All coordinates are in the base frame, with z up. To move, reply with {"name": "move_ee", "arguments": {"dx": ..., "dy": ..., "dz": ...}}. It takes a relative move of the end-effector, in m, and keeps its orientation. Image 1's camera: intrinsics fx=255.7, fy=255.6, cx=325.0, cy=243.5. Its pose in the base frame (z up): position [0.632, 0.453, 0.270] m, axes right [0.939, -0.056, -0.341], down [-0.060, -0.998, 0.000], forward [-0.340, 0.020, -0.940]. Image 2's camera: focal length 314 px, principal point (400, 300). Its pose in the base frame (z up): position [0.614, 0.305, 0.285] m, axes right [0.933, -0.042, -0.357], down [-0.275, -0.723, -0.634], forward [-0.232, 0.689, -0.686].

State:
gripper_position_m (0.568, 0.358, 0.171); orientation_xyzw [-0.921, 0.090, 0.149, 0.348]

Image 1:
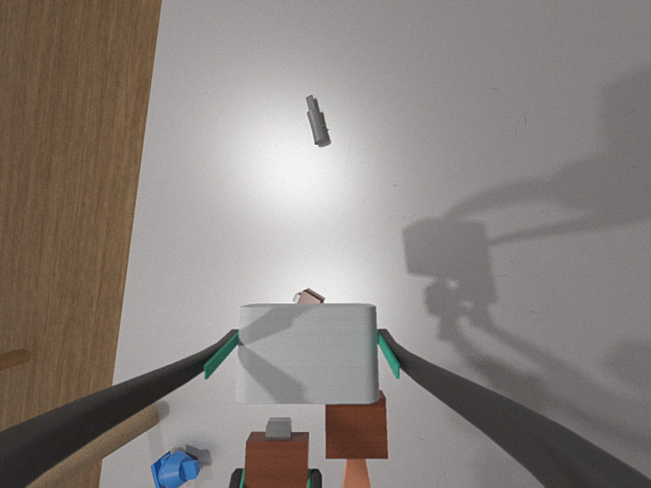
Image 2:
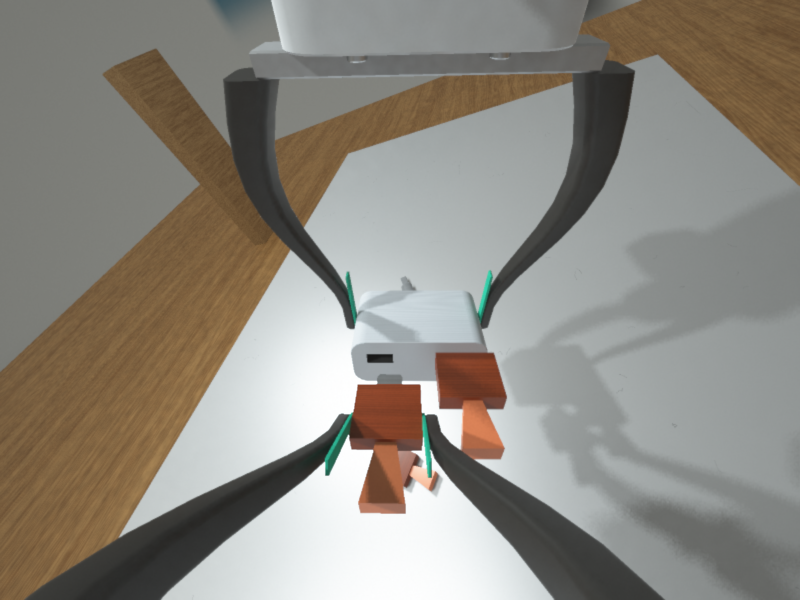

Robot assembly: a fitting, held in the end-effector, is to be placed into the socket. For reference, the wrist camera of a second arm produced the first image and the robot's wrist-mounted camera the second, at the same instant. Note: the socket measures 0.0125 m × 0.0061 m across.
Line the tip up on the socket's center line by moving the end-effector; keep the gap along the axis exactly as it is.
{"name": "move_ee", "arguments": {"dx": -0.005, "dy": 0.000, "dz": 0.002}}
